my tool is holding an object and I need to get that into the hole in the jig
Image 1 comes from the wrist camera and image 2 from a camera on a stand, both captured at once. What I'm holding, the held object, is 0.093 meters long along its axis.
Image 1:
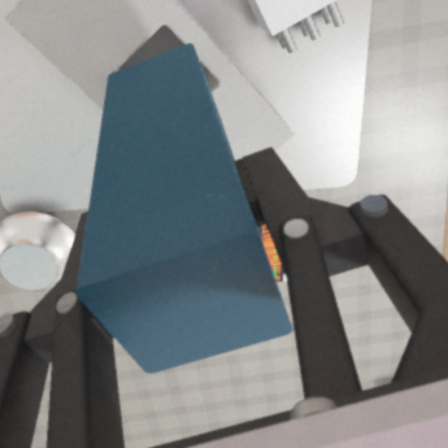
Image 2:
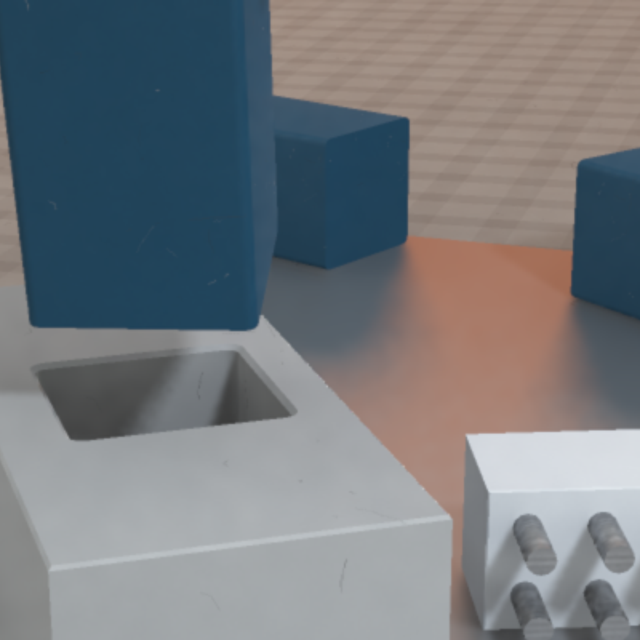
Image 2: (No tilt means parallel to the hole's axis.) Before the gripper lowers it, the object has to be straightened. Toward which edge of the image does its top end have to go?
Right
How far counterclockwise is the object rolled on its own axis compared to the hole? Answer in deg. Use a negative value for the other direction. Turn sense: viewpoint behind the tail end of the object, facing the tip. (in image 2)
-22
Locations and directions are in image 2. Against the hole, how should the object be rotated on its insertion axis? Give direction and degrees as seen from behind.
Anticlockwise 22°
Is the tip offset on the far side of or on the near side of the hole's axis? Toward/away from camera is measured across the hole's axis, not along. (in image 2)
Near side
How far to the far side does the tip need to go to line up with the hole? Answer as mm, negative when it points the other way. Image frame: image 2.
1.6
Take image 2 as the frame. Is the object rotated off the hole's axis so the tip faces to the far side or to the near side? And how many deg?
Far side, 11°
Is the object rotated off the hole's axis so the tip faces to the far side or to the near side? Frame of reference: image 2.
Far side
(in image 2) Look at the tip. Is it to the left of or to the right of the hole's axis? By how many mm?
Right, 0.4 mm
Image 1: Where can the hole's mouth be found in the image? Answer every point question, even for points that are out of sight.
[163, 81]
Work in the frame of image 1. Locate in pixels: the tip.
[165, 97]
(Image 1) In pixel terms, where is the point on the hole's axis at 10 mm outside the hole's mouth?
[163, 87]
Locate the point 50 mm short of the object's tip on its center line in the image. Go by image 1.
[176, 177]
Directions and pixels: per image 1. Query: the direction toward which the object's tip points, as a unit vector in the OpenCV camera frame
[-0.09, -0.55, 0.83]
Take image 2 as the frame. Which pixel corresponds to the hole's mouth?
[159, 389]
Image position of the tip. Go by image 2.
[157, 273]
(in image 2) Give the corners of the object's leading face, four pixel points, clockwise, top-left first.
[69, 221], [279, 223], [257, 331], [27, 327]
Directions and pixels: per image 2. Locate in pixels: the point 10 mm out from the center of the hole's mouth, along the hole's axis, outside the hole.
[157, 330]
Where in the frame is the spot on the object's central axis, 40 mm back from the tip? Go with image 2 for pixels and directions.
[139, 29]
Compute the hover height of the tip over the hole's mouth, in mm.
19.9 mm
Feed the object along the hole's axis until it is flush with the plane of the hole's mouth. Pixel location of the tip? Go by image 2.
[161, 392]
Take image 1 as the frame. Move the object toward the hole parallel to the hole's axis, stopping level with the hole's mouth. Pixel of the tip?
[166, 84]
